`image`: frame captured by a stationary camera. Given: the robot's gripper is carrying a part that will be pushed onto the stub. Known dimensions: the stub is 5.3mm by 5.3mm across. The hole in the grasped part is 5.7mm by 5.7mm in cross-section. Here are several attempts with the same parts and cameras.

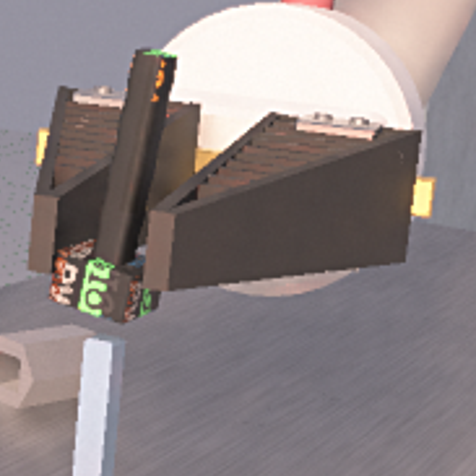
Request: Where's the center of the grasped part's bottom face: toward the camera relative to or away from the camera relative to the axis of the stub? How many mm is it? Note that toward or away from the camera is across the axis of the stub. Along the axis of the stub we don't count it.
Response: Away, 0.7 mm

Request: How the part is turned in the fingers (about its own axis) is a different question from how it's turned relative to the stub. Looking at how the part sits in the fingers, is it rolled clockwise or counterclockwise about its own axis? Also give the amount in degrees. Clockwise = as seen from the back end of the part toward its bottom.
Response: Clockwise, 11°

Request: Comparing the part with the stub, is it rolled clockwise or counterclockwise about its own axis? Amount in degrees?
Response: 0°

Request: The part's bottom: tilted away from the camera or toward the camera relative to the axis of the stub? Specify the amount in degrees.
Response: Away, 3°

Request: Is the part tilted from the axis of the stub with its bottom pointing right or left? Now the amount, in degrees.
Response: Left, 7°

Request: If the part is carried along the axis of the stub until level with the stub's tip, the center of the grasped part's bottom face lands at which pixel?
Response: (100, 336)

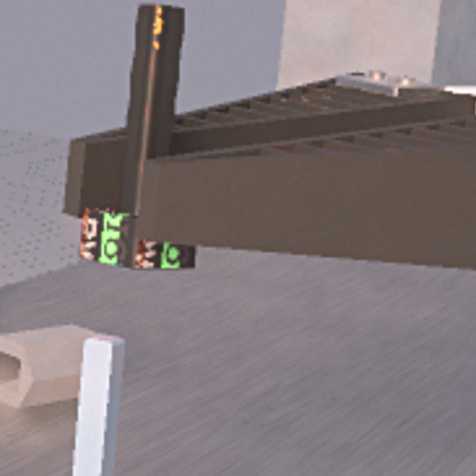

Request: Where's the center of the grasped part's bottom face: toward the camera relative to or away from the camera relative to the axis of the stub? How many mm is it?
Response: Away, 2.7 mm

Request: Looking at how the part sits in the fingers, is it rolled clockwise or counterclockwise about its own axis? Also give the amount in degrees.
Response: 0°

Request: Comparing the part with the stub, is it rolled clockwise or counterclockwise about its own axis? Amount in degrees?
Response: Clockwise, 23°

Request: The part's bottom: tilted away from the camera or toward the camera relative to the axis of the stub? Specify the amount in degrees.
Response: Toward, 6°

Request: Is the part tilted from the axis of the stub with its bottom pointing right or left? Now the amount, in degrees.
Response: 0°

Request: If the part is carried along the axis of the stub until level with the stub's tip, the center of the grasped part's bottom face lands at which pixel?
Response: (129, 336)

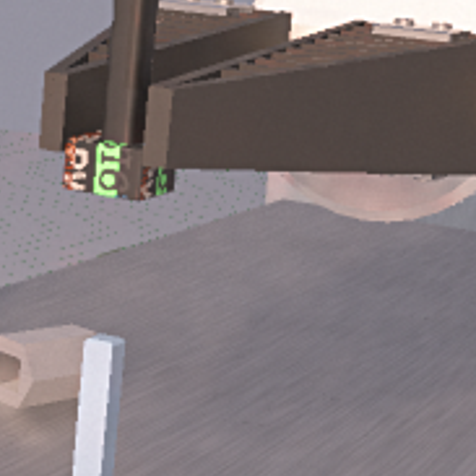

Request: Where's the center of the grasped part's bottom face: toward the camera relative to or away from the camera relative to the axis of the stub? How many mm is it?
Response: 0.0 mm

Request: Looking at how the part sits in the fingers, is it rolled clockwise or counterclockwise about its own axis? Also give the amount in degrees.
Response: 0°

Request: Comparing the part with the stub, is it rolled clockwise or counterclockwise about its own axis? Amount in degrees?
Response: 0°

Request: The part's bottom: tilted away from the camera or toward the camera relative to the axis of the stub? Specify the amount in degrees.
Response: 0°

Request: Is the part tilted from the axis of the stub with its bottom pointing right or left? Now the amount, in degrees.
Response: 0°

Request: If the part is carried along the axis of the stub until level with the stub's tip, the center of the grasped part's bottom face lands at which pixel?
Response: (105, 337)

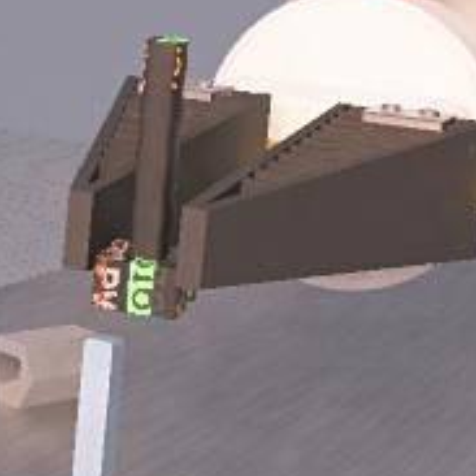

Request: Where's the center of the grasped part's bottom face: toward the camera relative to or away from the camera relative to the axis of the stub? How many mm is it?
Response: Toward, 5.8 mm

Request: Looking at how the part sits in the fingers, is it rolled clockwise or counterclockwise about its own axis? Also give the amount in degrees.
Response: Counterclockwise, 5°

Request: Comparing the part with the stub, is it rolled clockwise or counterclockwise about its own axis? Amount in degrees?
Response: Counterclockwise, 10°

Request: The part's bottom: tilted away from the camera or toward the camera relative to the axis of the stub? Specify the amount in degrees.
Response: Away, 2°

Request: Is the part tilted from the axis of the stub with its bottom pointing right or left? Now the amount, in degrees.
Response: 0°

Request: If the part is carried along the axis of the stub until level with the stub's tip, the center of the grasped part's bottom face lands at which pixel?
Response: (140, 349)

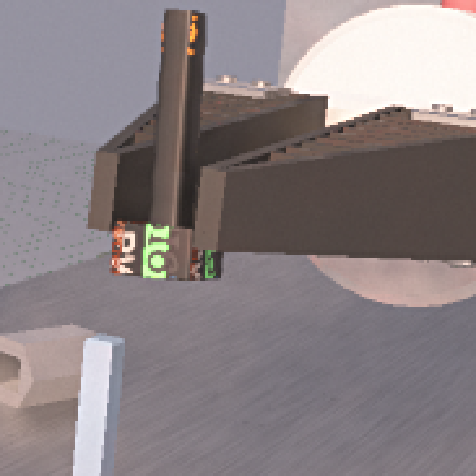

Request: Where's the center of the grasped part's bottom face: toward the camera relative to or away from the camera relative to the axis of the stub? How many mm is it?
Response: Toward, 4.7 mm

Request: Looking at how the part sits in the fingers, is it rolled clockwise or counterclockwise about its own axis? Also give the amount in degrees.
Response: 0°

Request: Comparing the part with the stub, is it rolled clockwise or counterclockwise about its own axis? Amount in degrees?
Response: 0°

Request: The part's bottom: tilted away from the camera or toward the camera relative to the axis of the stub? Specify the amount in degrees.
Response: Toward, 9°

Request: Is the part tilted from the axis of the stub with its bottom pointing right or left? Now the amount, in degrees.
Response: Right, 1°

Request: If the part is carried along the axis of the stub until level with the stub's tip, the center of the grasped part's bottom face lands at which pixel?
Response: (159, 350)

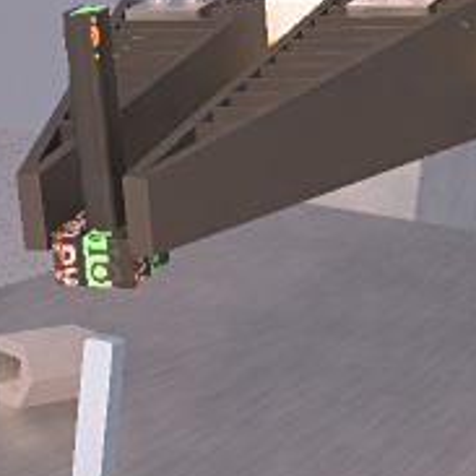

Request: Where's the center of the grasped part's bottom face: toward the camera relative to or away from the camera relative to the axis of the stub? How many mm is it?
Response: Toward, 6.8 mm

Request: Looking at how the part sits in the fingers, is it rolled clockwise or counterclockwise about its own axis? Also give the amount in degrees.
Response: 0°

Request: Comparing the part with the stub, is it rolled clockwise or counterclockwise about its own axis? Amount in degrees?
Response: Counterclockwise, 1°

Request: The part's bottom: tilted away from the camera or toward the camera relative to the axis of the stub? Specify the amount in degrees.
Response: Away, 7°

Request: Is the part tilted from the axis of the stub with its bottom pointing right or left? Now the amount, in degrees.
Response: Right, 11°

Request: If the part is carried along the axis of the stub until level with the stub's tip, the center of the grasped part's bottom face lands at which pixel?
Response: (106, 348)

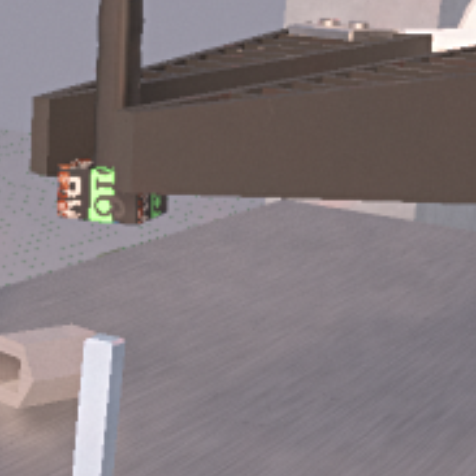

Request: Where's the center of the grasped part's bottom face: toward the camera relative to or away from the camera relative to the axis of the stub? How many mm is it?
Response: Toward, 1.5 mm

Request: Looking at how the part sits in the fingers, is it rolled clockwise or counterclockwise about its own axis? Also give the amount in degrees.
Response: Counterclockwise, 23°

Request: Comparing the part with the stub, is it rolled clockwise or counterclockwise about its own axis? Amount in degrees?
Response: Counterclockwise, 3°

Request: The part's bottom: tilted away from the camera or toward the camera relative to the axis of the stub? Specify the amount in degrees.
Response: 0°

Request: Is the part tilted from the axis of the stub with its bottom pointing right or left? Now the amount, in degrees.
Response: Right, 3°

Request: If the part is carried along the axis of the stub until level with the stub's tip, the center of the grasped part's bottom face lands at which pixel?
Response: (101, 339)

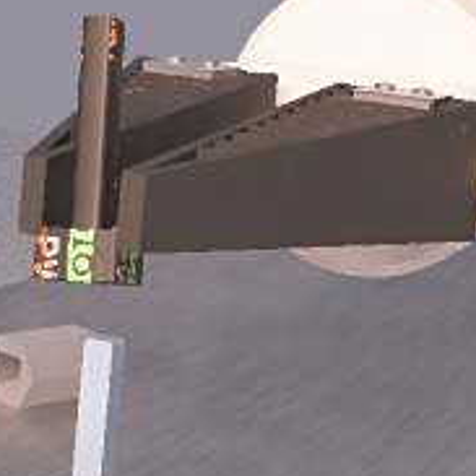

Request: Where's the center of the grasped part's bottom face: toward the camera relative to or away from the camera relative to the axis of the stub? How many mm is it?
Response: Toward, 7.1 mm

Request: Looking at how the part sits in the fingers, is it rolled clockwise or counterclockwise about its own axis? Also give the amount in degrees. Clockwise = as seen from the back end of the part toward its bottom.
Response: Counterclockwise, 6°

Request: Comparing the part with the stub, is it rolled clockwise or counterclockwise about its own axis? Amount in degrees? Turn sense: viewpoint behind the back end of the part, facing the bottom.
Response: Counterclockwise, 6°

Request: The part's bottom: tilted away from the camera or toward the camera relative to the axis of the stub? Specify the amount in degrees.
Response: Toward, 14°

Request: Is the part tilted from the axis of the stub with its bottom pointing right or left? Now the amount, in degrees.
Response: Right, 2°

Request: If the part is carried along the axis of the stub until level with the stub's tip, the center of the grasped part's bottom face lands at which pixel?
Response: (82, 346)
